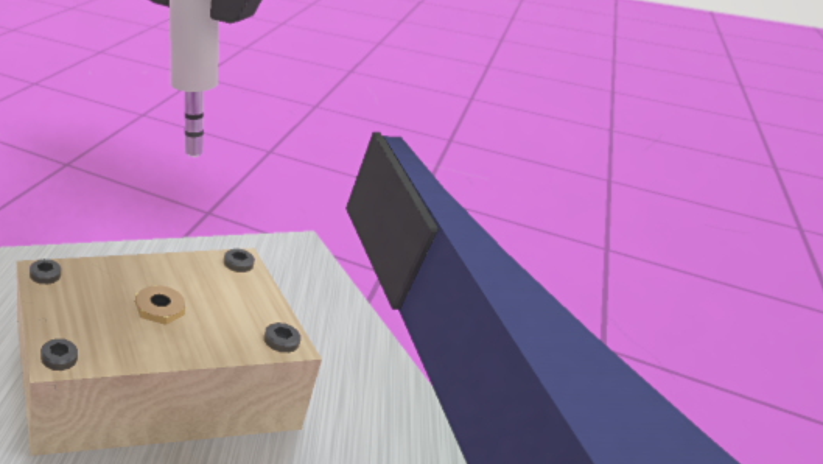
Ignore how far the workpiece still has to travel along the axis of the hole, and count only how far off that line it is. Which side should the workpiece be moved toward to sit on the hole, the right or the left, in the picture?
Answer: left
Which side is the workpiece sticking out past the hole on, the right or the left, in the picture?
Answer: right
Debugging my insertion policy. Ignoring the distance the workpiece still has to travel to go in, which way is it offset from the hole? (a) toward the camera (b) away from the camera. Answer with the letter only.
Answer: b
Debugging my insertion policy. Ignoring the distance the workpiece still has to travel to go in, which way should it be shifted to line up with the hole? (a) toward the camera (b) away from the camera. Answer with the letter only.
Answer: a
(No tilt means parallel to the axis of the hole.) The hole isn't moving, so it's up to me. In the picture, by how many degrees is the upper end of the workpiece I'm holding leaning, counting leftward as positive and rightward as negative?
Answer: 7°
